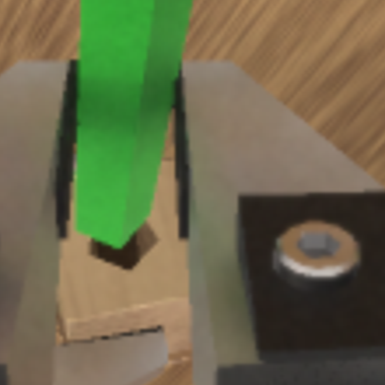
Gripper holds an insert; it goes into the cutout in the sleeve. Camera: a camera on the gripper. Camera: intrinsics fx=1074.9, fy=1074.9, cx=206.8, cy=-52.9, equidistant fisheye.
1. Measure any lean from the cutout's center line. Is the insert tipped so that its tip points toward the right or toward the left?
Its tip points toward the left.
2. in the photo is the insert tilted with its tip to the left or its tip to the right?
left
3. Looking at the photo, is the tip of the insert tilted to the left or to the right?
To the left.
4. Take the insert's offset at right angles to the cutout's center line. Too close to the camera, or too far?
Too close.
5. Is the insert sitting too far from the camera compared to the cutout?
No
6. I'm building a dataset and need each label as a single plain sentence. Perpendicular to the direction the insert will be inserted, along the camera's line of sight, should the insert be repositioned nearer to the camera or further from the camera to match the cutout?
It should be repositioned further from the camera.
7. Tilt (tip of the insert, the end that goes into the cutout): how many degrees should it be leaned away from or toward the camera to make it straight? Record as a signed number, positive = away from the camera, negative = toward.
-3°
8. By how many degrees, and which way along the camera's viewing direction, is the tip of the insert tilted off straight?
3° away from the camera
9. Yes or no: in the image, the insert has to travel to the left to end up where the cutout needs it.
No
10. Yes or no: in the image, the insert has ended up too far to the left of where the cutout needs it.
Yes
